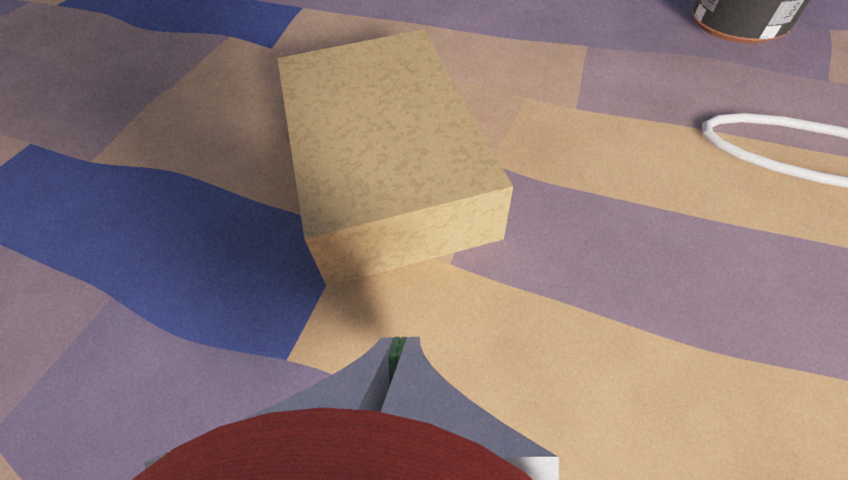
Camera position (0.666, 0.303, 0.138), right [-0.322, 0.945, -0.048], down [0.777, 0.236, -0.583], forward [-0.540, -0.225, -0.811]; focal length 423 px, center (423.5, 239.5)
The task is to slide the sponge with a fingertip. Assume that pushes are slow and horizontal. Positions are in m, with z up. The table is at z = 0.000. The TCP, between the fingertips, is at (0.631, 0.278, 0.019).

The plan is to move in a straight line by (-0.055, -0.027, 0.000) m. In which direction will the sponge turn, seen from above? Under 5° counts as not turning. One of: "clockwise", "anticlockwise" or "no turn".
no turn

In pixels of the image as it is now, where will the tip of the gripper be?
(385, 204)

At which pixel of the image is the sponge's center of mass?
(381, 141)

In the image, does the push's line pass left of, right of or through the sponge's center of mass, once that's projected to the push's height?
Through it

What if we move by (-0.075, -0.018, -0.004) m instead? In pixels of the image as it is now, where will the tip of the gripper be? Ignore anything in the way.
(426, 178)
